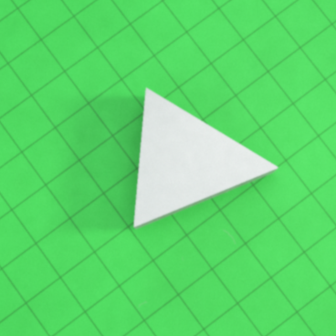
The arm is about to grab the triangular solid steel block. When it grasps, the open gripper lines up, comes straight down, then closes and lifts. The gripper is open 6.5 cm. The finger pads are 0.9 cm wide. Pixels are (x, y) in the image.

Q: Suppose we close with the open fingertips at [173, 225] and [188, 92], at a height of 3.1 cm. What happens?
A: The fingers miss it, and close on air.
